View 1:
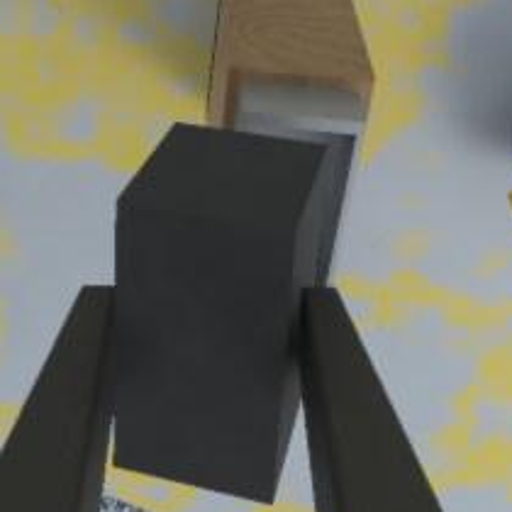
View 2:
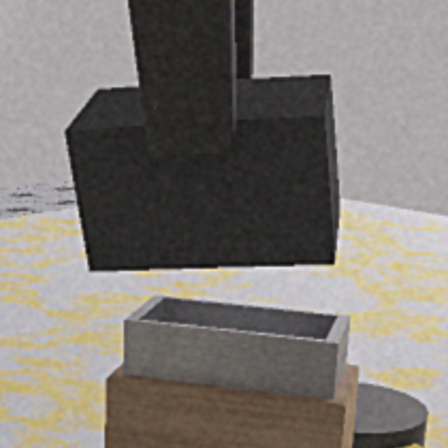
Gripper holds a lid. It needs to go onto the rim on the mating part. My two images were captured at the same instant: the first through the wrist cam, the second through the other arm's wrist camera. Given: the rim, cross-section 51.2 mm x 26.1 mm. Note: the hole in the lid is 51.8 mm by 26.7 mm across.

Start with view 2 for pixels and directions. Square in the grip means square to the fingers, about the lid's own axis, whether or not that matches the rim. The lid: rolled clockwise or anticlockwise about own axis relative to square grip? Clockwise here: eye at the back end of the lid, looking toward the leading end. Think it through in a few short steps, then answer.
Across its leading end, its midline runs from [104, 244] to [338, 236]
Square in the fingers, that would run from [103, 246] to [338, 234]
So it's rolled about 2° clockwise
Final answer: clockwise

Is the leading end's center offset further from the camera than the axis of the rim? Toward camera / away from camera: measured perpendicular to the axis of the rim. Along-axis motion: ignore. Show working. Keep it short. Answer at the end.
View 2: leading end at [219, 240], rim at [240, 317]
View 1: leading end at [242, 257], rim at [287, 216]
Let g be the gap along the axis, d the offset away from view 2's camera, and s the offset to the right in view 2
s ≈ -6.0 mm
In view 2 it looks 17.5 mm out along the axis: 0.97 g + 0.26 d = 17.5
In view 1 it looks -9.7 mm across the axis (right is positive): 1.0 d - 0.02 s = -9.7
Solving: g = 20.7 mm, d = -9.8 mm
Final answer: no

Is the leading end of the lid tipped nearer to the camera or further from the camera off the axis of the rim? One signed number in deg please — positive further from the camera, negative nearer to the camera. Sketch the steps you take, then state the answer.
If it were straight, the lid would be seen about 79° from end-on
It's seen about 66° from end-on
Its back end leans 79 - 66 = 13° nearer to the camera, so its leading end points further from the camera
Final answer: 13

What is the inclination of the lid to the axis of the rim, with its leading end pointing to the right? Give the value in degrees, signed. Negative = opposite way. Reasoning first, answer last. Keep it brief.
Leading end at [219, 240]
20 mm back along its center line: [209, 159]
If it were straight, that would be at [222, 153]
The difference has a component of 12.8 px to the left
At about 4.45 px/mm, that's 12.8 / 4.45 = 2.9 mm
Its back end leans asin(2.9 / 20) = 8° that way, so its leading end points to the right
Final answer: 8

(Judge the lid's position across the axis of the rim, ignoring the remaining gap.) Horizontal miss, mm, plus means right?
-6.0 mm

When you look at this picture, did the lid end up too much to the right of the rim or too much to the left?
left

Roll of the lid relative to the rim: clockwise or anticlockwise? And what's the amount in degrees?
anticlockwise, 4°

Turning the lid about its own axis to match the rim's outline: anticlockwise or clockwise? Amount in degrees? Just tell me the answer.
clockwise, 4°

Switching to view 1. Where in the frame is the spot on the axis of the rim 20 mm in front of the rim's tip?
[293, 275]

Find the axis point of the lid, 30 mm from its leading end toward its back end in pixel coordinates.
[203, 345]

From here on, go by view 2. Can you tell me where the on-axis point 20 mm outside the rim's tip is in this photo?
[244, 236]

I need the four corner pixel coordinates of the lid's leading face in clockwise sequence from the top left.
[118, 218], [340, 210], [335, 265], [89, 273]

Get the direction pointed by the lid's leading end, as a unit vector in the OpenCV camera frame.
[0.14, 0.85, 0.50]

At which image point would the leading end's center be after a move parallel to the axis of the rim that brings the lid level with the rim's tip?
[215, 326]

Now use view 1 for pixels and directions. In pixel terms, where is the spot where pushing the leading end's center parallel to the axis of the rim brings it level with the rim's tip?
[241, 197]

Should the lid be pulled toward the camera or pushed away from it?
pushed

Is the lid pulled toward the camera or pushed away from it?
pulled
